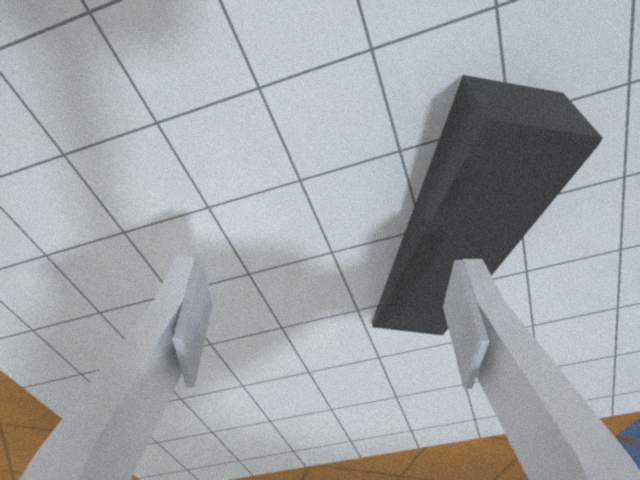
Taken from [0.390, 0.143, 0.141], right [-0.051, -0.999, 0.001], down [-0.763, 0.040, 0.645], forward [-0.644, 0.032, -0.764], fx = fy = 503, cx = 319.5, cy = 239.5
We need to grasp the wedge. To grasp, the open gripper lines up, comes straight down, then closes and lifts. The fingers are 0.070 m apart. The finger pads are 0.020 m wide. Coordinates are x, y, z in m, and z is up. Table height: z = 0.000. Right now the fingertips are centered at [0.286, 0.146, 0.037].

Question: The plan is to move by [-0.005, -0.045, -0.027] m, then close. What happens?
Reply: It's held firmly, and lifts cleanly.
